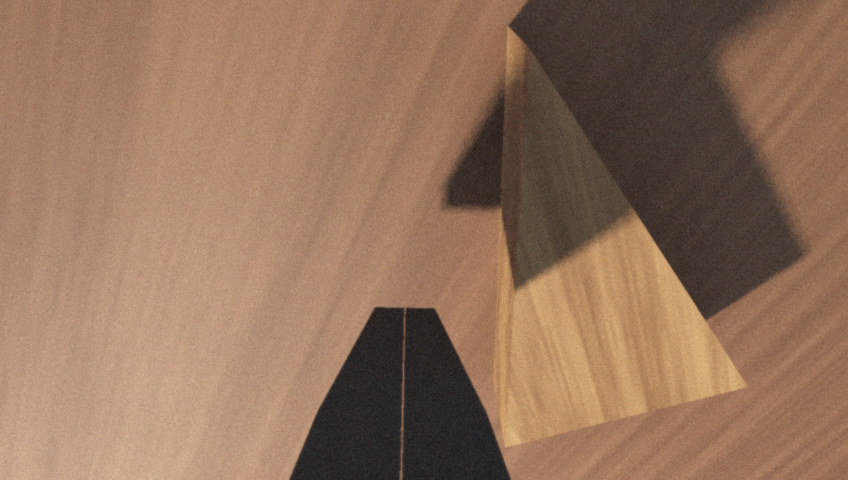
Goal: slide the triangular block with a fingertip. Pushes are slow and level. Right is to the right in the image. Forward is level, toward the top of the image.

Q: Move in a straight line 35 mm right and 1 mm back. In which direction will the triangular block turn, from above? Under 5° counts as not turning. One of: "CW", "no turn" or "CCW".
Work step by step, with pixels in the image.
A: The push goes from [404, 315] to [565, 317].
In the image, it goes mostly right.
The center of mass is at [584, 295]. Projected to the push's height, it's at [593, 315].
The push's line passes through the center of mass.
Pushing right, through the center of mass, slides it with almost no turn.
Answer: no turn
